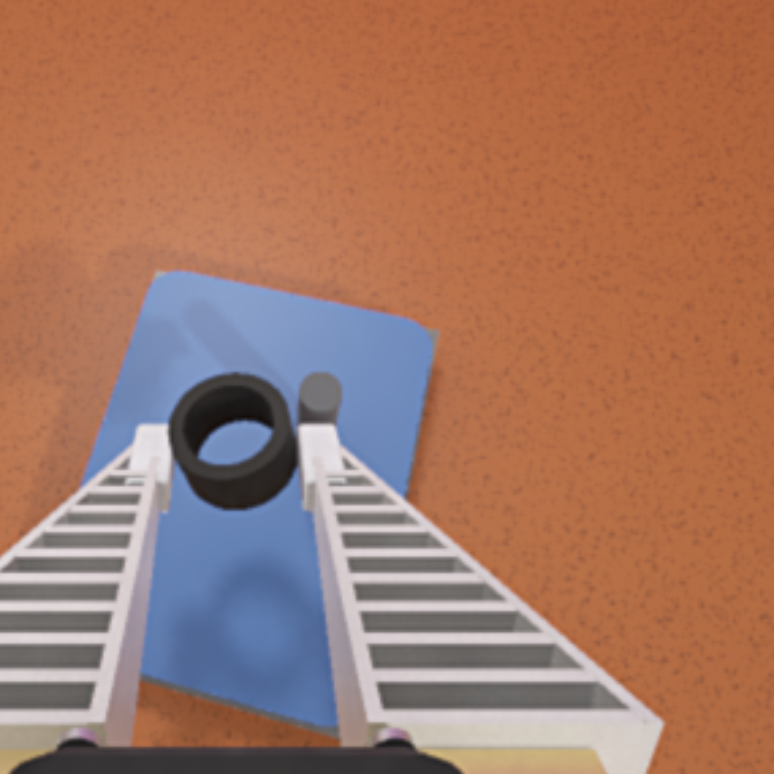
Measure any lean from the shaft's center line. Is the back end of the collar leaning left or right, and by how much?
Left, 8°
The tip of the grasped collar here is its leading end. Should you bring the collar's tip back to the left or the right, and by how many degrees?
The left, 8°
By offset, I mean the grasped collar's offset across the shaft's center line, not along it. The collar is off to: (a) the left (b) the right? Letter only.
a
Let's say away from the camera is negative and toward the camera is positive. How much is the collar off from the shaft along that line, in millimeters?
+18.4 mm
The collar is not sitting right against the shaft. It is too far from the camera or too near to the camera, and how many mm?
Too near to the camera, by 18.4 mm.
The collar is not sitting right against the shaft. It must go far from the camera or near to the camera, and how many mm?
Far from the camera, by 18.4 mm.
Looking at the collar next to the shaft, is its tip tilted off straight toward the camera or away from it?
Its tip is tilted off toward the camera.
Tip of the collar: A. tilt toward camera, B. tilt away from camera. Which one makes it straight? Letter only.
B
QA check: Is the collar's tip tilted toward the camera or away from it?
The tip is tilted 13° toward the camera.
